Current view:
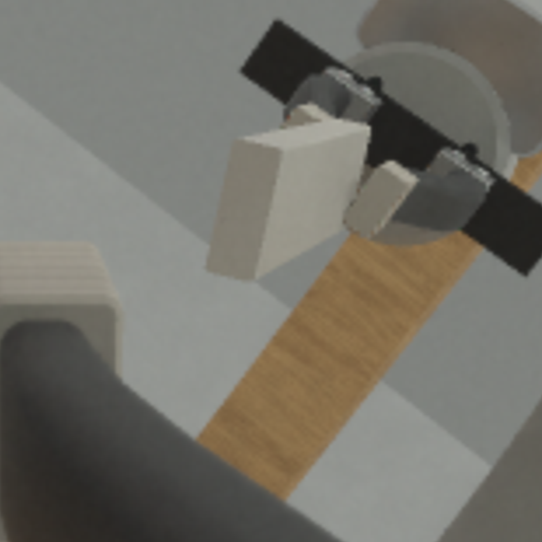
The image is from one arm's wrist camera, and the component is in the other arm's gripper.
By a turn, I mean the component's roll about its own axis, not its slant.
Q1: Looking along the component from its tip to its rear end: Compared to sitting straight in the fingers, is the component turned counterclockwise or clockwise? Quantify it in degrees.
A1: 23 degrees counterclockwise

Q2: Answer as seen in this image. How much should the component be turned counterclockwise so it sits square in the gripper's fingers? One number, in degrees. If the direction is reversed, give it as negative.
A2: -23

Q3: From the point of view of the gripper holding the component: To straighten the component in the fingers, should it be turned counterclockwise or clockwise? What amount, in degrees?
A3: 23 degrees counterclockwise

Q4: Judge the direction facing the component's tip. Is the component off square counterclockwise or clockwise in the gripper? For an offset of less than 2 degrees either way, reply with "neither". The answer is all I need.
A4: Counterclockwise

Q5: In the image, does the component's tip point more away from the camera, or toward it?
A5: Toward
